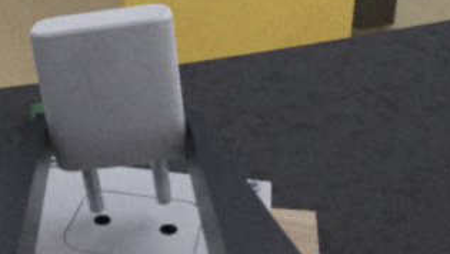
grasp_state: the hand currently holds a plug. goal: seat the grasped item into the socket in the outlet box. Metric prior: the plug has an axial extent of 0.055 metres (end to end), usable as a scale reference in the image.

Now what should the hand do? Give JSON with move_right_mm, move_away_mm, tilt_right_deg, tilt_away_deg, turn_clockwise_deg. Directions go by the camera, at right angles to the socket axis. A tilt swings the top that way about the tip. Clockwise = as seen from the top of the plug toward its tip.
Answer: {"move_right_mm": 1.1, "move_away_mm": -3.6, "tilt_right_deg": 7, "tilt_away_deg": -3, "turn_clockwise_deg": 16}
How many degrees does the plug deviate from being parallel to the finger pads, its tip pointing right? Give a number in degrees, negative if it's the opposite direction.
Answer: 7
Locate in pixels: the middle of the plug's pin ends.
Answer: (130, 206)
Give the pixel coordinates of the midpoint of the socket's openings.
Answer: (135, 224)
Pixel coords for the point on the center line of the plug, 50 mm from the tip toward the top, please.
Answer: (102, 38)
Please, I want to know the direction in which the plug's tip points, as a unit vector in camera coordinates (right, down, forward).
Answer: [0.13, 0.96, 0.25]
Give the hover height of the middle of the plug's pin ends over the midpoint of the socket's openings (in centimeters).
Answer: 0.4 cm
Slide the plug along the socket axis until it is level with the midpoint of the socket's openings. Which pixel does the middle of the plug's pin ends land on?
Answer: (131, 217)
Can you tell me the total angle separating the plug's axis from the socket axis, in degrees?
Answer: 8 deg
